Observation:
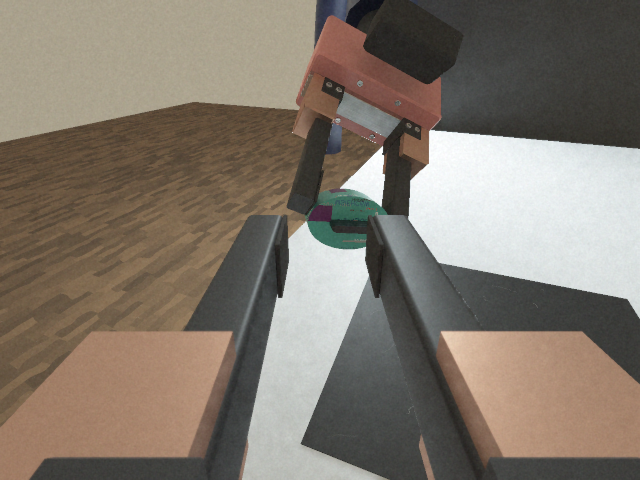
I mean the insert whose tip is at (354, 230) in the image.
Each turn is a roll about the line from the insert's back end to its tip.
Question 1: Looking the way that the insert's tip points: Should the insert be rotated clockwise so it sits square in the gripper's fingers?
no
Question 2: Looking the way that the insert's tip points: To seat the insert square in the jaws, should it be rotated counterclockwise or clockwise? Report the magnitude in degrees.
19.0° counterclockwise
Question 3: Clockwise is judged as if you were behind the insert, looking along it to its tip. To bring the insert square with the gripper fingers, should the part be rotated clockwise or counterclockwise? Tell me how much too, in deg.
19.0° counterclockwise
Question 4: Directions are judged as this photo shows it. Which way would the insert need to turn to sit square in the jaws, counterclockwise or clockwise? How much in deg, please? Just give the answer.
19.0° clockwise
